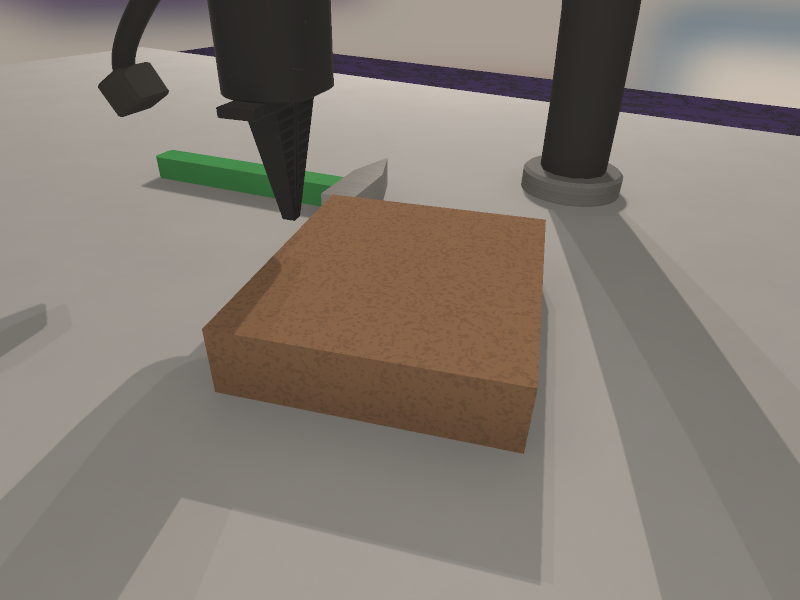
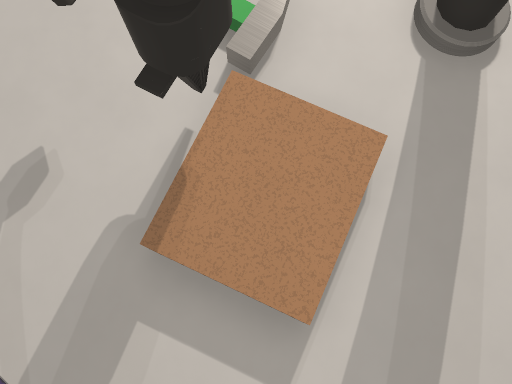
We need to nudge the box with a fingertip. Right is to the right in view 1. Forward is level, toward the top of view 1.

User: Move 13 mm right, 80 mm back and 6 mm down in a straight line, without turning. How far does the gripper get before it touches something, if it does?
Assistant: About 43 mm
